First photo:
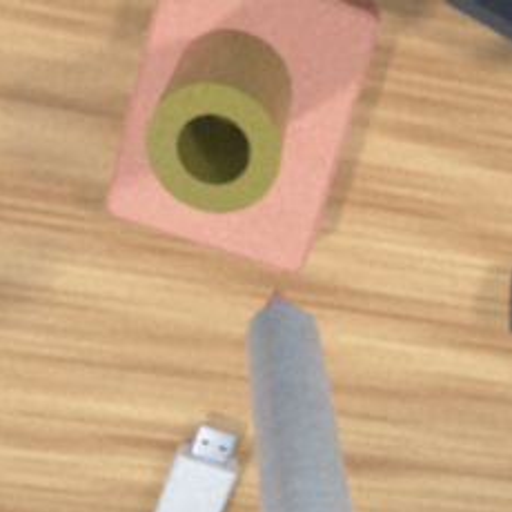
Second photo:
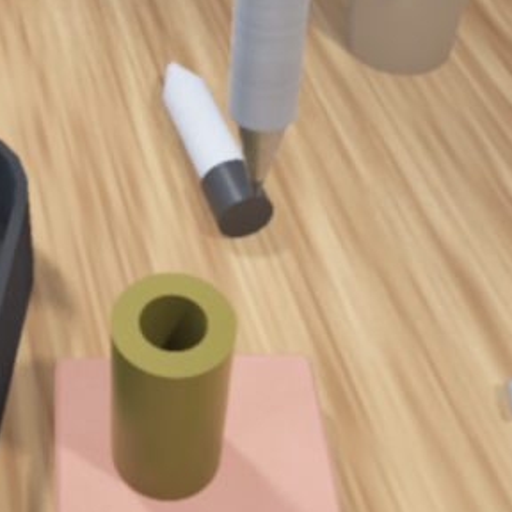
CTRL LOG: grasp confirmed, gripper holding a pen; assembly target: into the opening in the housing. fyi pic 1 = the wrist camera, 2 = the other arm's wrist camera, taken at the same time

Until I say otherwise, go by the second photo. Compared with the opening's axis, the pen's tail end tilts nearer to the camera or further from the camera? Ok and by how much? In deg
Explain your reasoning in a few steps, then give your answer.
If it were straight, the pen would be seen about 43° from end-on
It's seen about 49° from end-on
Its tail end leans 49 - 43 = 6° further from the camera, so its leading end points nearer to the camera
So: further, 6°
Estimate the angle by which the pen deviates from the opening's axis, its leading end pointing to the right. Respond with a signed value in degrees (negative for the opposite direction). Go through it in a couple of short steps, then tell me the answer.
Leading end at [255, 195]
30 mm back along its center line: [268, 38]
If it were straight, that would be at [273, 51]
The difference has a component of 6.4 px to the left
At about 7.12 px/mm, that's 6.4 / 7.12 = 0.9 mm
Its tail end leans asin(0.9 / 30) = 2° that way, so its leading end points to the right
So: 2
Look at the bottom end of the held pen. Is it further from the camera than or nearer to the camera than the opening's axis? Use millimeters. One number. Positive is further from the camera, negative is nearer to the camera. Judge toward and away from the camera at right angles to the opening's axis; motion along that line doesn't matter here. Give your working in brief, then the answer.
The second photo: leading end at [255, 195], opening at [173, 322]
The first photo: leading end at [276, 291], opening at [213, 149]
Let g be the gap along the axis, d the offset away from the second photo's camera, and s the offset to the right in the second photo
s ≈ 11.0 mm
In the second photo it looks 21.0 mm out along the axis: 0.59 g + 0.81 d - 0.04 s = 21.0
In the first photo it looks 14.9 mm across the axis (right is positive): 0.99 d - 0.14 s = 14.9
Solving: g = 13.5 mm, d = 16.6 mm
So: 16.6
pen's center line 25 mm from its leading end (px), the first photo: [286, 359]
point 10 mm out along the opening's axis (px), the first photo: [207, 168]
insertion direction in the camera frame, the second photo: [0.03, 0.74, 0.67]
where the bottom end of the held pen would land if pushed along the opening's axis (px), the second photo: [248, 250]
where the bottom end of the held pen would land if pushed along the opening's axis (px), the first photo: [281, 260]
